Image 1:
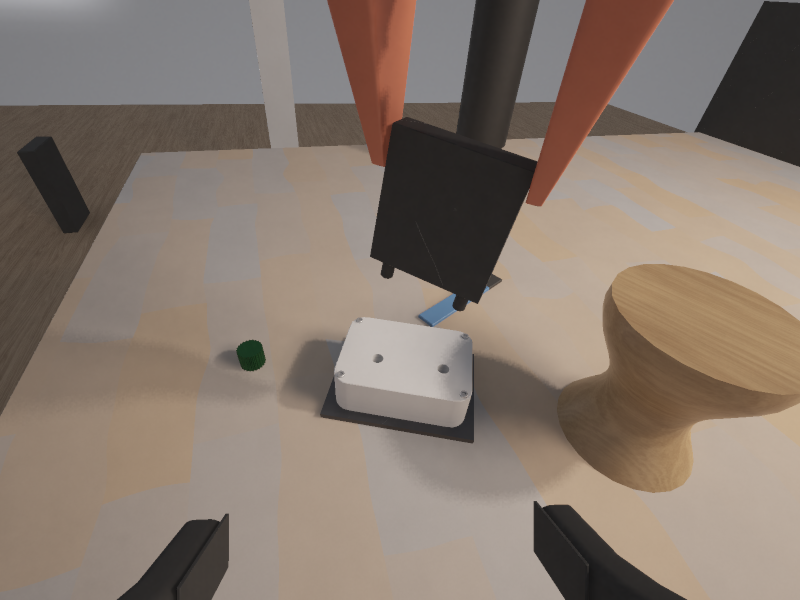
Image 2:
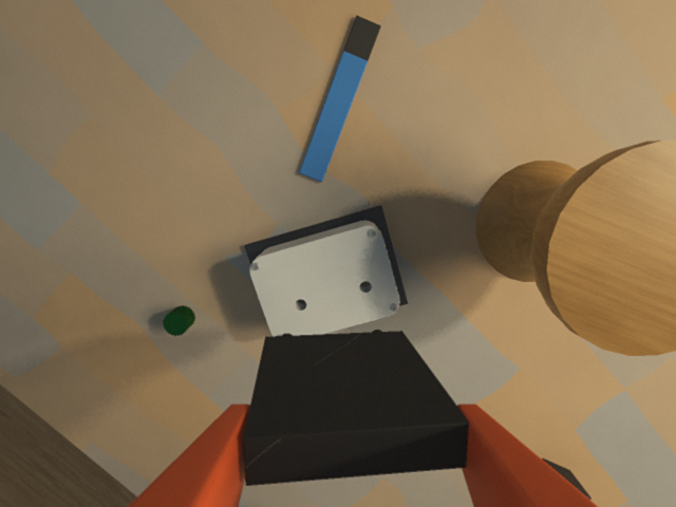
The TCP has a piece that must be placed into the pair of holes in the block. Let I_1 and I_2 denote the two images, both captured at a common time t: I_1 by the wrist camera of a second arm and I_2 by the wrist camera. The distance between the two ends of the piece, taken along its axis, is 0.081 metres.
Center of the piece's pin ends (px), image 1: (421, 291)
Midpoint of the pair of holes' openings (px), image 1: (410, 363)
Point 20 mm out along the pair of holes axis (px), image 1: (412, 342)
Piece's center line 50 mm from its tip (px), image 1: (446, 209)
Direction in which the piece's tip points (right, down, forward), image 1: [-0.19, 0.74, 0.64]
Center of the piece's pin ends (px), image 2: (332, 337)
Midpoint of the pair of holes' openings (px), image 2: (332, 296)
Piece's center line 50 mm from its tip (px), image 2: (345, 393)
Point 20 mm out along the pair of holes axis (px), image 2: (332, 306)
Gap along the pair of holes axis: 61.6 mm
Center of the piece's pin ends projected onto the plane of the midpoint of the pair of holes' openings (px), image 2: (335, 296)
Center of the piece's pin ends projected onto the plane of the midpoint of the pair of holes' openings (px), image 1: (412, 364)
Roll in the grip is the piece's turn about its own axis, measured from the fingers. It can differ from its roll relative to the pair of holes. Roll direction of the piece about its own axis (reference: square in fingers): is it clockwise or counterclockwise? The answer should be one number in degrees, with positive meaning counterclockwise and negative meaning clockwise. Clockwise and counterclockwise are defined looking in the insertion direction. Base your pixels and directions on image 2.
0
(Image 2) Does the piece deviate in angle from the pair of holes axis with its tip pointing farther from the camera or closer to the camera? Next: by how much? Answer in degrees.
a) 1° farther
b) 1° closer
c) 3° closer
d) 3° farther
d
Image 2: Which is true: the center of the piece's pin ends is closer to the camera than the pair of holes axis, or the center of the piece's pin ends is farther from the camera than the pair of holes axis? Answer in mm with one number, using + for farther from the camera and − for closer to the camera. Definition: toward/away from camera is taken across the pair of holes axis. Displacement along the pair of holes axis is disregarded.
0.2
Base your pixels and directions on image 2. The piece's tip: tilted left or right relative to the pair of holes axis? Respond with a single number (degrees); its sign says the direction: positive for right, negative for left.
-7
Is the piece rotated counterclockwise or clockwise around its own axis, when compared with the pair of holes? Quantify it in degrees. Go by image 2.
Clockwise, 16°
